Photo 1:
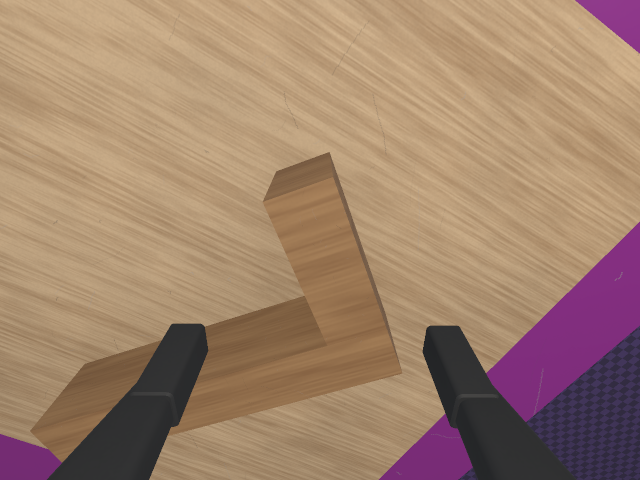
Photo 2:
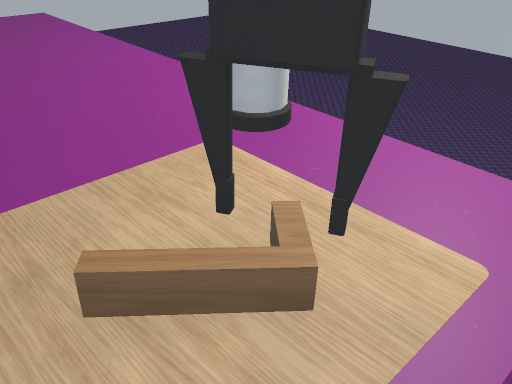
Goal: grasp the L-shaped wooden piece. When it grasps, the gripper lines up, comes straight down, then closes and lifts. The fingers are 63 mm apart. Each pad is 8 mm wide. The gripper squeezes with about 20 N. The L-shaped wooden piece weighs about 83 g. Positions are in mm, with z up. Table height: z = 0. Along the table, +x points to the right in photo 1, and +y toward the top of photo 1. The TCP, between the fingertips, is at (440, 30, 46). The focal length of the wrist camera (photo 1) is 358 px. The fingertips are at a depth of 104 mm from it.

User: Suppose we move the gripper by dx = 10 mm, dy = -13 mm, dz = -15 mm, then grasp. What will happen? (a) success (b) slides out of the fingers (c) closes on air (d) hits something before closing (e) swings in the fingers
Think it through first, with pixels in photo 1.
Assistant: Open fingertips: (253, 338) and (437, 339)
Their height above the table: 31 mm
Way in: clear.
The fingers overlap it by 4 mm from their tips.
Width at the pads: 34 mm
Once gripped, the pads press on it about 20° from head-on.
Weight: about 83 g
Center of mass: (246, 338), 40 mm horizontally from the middle of where it's gripped
The pads can hold that.
Answer: a

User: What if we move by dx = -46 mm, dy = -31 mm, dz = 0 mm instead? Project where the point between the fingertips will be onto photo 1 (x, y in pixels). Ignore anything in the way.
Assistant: (173, 413)

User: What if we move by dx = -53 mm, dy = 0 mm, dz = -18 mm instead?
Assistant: (158, 303)

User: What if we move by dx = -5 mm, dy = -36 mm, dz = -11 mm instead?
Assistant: (301, 398)
